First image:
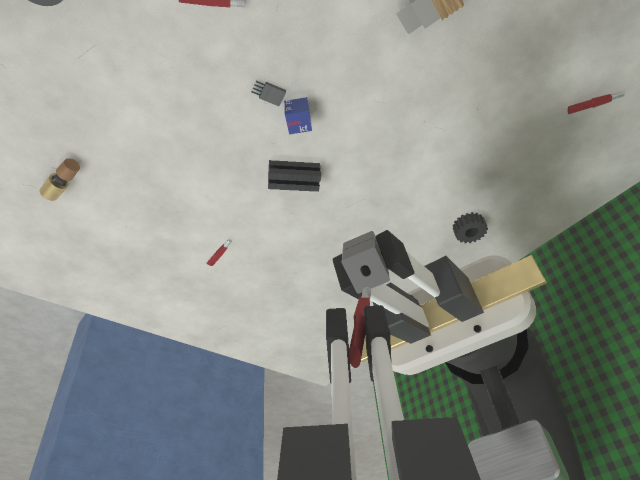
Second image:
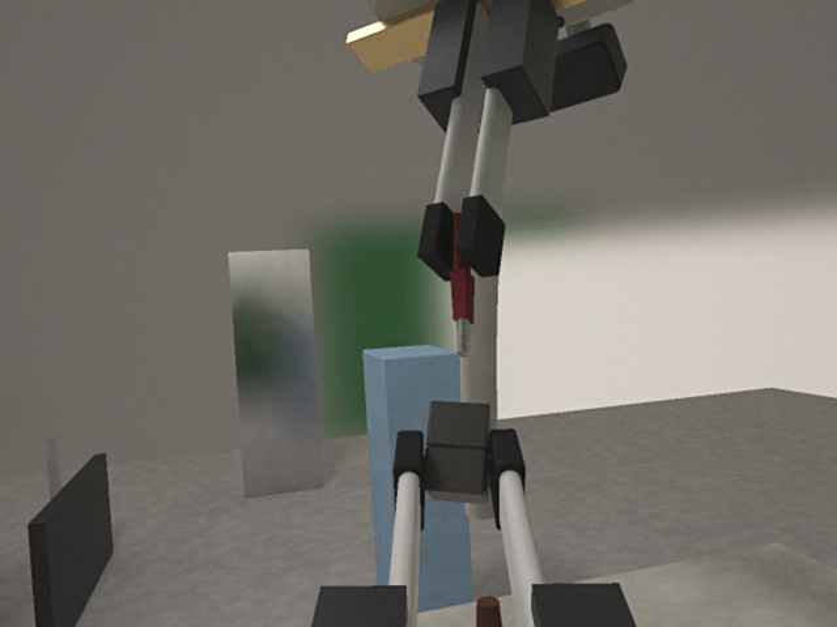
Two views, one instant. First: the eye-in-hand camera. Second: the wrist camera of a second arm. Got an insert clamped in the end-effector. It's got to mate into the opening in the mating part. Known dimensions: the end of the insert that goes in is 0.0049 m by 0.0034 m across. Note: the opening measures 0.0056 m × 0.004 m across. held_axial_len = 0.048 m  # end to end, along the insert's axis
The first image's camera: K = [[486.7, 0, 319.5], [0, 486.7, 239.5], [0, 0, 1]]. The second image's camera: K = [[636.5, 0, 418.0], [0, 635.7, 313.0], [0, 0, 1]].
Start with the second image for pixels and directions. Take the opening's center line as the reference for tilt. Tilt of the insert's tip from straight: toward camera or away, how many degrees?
Toward, 3°

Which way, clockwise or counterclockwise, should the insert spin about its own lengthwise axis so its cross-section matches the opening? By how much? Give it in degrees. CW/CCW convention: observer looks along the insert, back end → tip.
21° counterclockwise

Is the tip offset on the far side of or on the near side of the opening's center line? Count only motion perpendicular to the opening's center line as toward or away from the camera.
Near side

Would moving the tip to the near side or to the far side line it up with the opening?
Far side

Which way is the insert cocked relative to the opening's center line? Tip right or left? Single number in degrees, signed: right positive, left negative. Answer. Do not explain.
5

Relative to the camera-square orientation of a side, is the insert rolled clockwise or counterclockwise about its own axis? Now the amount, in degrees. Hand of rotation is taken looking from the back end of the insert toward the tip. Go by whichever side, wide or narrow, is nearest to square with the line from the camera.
Unclear from this view: somewhere between 51° clockwise and 14° clockwise. A closer look or another angle would help.
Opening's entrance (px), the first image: (365, 270)
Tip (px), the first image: (367, 291)
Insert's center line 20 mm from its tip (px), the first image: (362, 315)
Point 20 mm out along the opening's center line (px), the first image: (366, 290)
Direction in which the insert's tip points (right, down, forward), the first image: [0.17, -0.35, 0.92]
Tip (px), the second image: (464, 354)
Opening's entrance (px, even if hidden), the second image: (463, 411)
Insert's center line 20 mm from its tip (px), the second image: (462, 295)
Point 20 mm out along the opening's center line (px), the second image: (468, 346)
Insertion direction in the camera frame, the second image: [-0.11, 0.91, -0.41]
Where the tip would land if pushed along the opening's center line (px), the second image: (459, 409)
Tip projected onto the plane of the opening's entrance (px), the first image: (366, 275)
